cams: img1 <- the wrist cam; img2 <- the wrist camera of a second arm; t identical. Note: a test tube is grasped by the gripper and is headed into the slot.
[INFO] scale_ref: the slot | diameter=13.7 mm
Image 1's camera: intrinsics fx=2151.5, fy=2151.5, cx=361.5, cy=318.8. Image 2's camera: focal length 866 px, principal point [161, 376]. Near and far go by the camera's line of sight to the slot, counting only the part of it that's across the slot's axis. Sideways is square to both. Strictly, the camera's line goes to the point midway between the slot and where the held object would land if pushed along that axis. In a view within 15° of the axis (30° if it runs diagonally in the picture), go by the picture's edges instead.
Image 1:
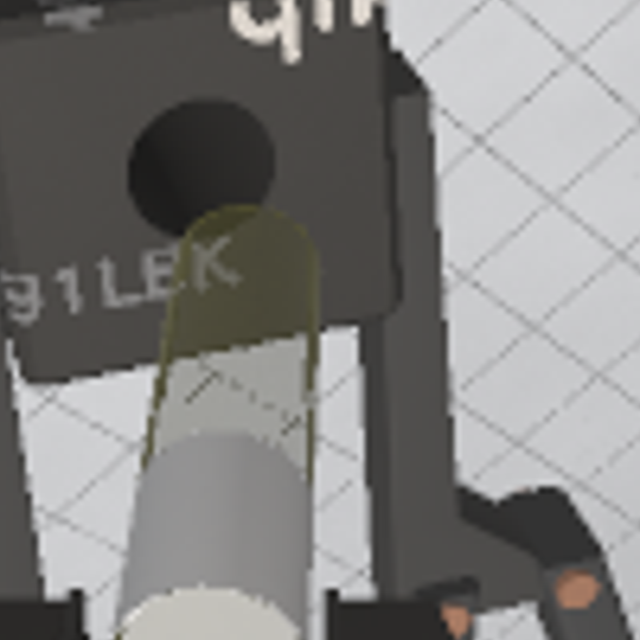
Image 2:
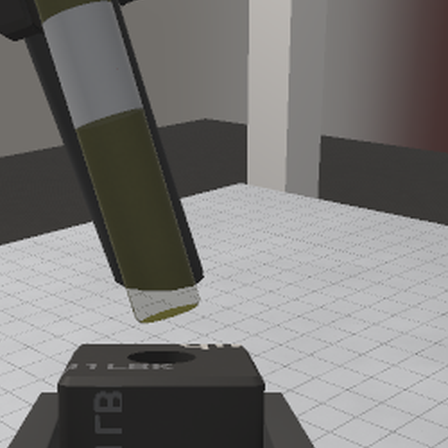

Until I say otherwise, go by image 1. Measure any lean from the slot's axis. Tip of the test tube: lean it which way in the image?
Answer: Left
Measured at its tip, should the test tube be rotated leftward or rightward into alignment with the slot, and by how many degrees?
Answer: Leftward, 16°
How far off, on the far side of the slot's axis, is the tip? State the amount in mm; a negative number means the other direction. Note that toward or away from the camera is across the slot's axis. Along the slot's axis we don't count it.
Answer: 5.6
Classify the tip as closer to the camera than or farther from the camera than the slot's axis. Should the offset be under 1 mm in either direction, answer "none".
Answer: Farther
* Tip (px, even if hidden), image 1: [248, 266]
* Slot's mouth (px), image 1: [201, 170]
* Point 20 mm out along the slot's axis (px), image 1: [258, 266]
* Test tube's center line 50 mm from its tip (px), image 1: [213, 614]
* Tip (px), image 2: [169, 313]
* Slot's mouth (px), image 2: [161, 357]
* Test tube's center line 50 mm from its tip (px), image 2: [87, 47]
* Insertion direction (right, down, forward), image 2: [0.00, 0.98, 0.21]
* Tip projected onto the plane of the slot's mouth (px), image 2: [168, 362]
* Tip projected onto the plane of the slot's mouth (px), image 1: [222, 221]
